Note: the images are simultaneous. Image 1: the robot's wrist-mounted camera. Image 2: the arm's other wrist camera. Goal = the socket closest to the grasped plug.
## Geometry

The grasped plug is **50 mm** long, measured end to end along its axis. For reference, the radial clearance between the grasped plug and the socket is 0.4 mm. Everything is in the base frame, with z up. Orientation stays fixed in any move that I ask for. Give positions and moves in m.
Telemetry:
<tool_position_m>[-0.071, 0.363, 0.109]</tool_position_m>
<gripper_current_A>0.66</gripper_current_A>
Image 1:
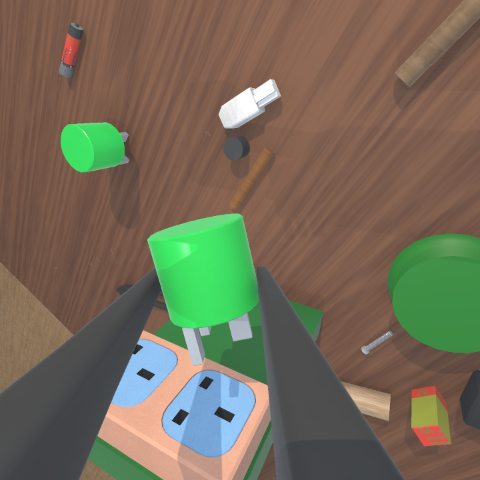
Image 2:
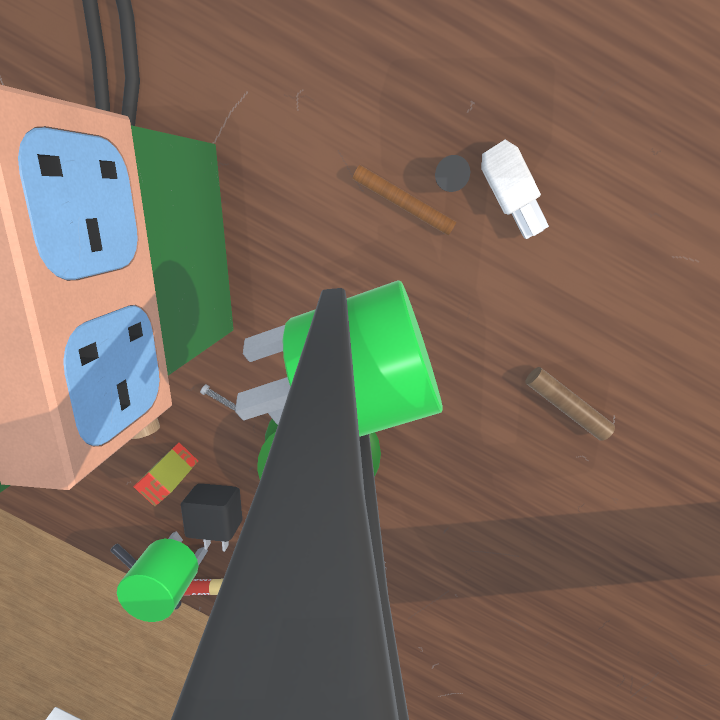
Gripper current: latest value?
0.66 A
